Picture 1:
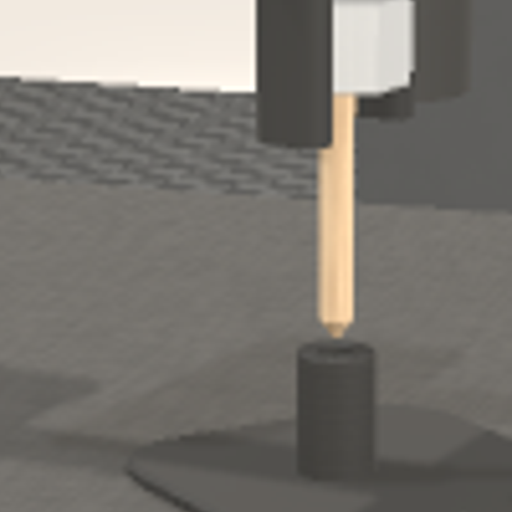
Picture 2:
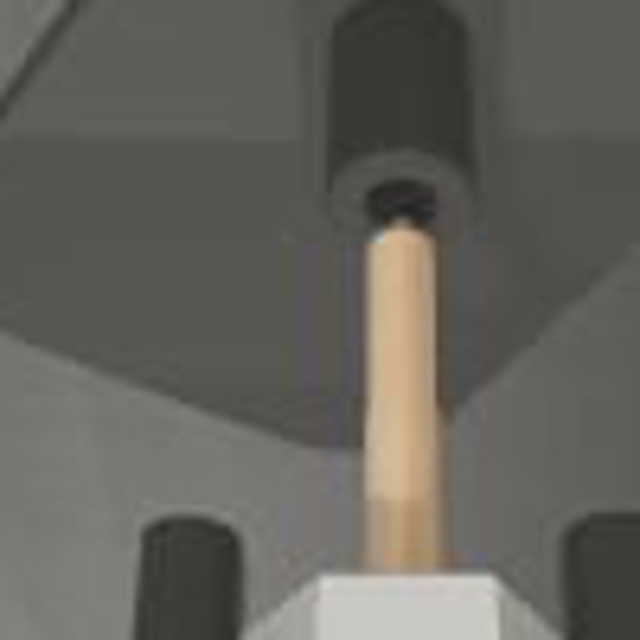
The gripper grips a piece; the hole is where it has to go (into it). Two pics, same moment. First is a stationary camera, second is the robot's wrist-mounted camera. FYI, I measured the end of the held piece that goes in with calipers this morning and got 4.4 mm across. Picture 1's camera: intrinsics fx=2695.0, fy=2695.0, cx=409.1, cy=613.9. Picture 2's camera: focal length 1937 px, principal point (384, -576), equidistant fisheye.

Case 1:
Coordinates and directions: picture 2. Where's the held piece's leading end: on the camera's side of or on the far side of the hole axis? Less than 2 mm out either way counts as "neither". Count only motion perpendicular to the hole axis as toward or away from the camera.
neither

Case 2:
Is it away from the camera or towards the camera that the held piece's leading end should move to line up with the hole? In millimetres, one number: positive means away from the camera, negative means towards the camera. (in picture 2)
0

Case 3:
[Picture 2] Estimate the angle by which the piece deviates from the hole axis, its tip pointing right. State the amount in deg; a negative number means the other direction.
0.2
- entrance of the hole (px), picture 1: (336, 349)
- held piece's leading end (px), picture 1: (336, 338)
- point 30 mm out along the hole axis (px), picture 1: (336, 125)
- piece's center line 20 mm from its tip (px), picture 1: (337, 189)
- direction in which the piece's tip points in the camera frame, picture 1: [-0.02, 0.94, 0.35]
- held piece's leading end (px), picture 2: (400, 222)
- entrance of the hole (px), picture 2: (401, 205)
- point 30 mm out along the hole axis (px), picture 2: (404, 565)
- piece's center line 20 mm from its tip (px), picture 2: (401, 455)
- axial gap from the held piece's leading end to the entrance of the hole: 2 mm
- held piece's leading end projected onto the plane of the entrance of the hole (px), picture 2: (400, 205)
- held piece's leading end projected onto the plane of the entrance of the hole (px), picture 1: (336, 349)
